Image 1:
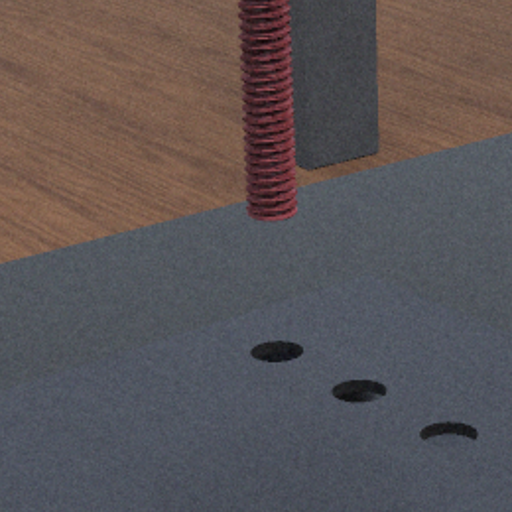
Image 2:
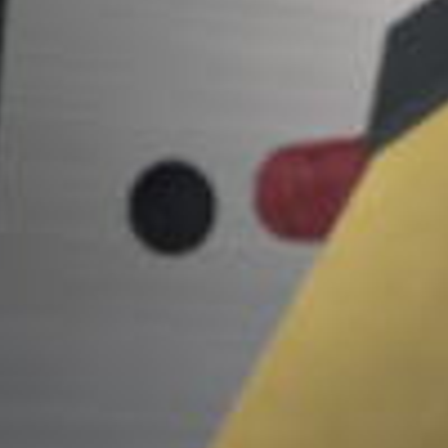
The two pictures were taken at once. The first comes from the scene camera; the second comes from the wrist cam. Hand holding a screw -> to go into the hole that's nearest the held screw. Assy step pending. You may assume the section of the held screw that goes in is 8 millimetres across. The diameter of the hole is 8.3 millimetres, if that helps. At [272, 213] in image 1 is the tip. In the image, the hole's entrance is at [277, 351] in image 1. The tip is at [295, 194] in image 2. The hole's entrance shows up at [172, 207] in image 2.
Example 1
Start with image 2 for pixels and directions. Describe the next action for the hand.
It's lined up and straight, so push it straight in.
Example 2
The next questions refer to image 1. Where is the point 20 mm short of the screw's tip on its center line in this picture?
[267, 86]
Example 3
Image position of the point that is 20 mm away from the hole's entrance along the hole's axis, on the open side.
[272, 230]
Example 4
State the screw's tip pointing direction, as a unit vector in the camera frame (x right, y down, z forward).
[0.02, 0.94, 0.35]
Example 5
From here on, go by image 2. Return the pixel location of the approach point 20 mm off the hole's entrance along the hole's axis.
[279, 197]
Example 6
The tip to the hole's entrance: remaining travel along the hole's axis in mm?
22.7 mm
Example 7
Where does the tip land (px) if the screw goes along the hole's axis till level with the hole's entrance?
[172, 205]
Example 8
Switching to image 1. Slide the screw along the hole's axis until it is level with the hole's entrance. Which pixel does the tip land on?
[277, 351]
